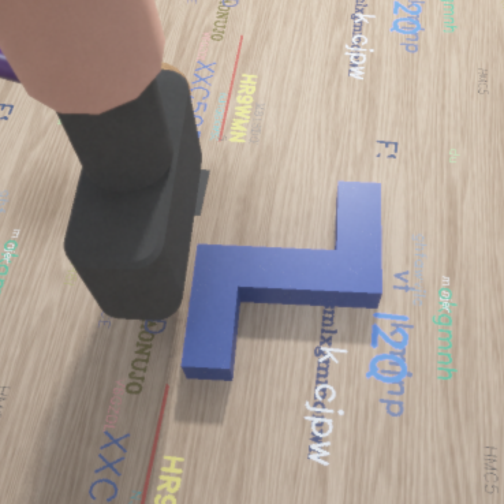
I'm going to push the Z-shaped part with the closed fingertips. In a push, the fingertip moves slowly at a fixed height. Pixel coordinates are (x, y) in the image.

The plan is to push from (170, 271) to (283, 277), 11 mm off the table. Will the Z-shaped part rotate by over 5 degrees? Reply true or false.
false
